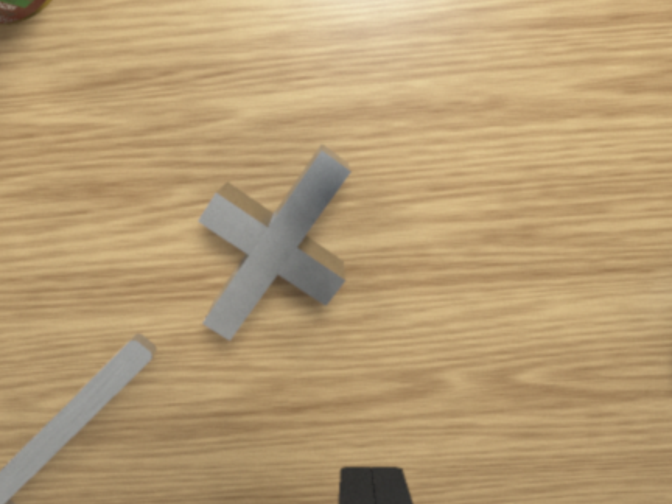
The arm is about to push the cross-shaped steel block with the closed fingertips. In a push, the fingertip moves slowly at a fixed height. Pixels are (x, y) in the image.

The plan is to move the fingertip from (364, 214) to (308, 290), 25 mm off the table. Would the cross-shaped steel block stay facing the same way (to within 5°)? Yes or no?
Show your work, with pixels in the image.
In the image, it goes mostly down.
The center of mass is at (275, 242). Projected to the push's height, it's at (274, 247).
The push's line passes right of the center of mass.
Pushing down, right of the center of mass, turns it clockwise.
Answer: No
